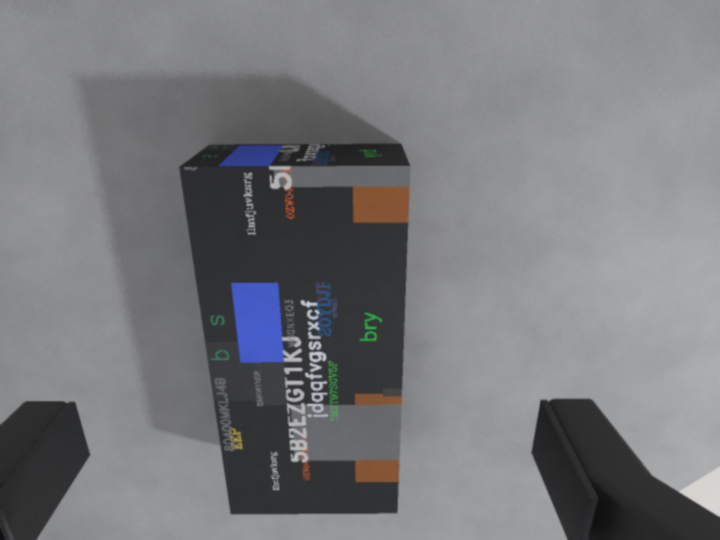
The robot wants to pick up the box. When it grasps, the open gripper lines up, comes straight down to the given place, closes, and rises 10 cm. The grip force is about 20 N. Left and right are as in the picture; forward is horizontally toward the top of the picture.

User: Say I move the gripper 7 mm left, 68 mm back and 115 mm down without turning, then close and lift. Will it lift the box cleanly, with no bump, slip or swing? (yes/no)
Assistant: yes
